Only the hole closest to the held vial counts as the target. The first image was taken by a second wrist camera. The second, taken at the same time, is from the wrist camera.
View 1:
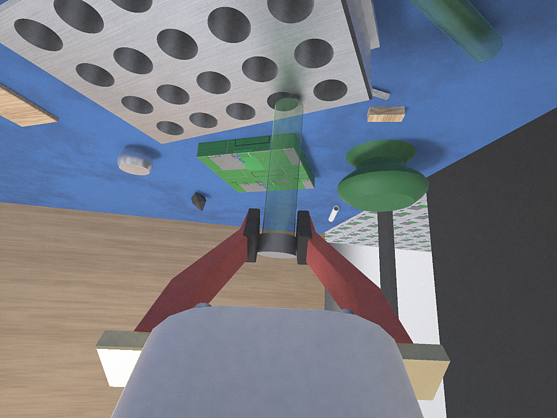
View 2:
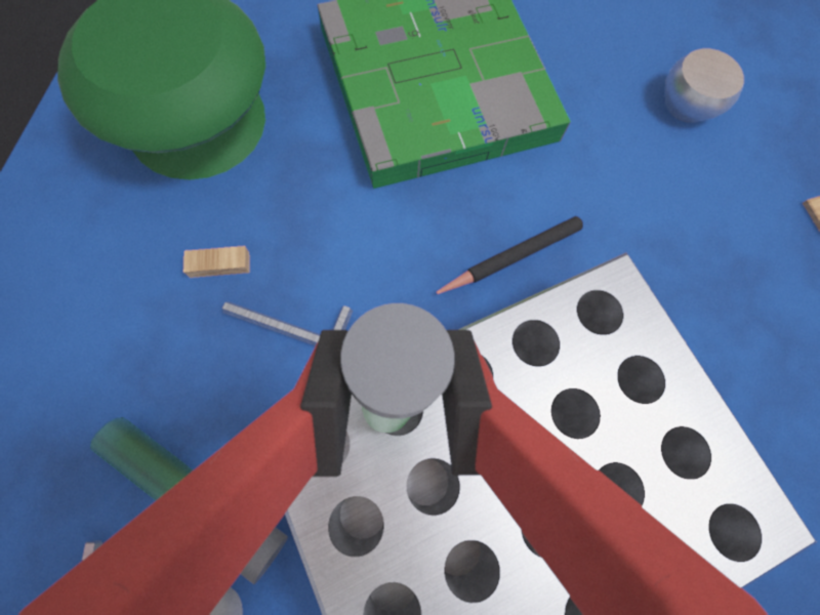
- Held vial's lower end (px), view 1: (289,105)
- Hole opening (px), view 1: (282,102)
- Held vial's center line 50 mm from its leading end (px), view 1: (282,191)
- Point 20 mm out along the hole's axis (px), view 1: (281,134)
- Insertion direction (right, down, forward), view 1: [0.05, -0.96, 0.29]
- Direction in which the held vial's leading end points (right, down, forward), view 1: [0.08, -0.95, 0.29]
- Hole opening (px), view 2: (397,409)
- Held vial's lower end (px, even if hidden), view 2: (386,408)
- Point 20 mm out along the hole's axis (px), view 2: (398,402)
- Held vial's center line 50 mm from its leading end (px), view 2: (391,385)
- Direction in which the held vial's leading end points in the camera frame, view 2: [-0.07, 0.30, 0.95]
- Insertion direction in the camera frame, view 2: [-0.03, 0.30, 0.95]
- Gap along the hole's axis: 2.0 mm
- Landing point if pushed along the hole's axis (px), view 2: (386,409)
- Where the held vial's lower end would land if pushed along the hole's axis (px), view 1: (289,102)

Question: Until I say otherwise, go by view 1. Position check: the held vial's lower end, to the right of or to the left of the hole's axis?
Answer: Right

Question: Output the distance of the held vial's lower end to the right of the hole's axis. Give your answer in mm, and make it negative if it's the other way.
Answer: 3.8

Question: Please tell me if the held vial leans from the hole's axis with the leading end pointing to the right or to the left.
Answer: Right

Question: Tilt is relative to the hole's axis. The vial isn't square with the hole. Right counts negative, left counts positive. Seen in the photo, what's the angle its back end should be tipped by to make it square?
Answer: -2°
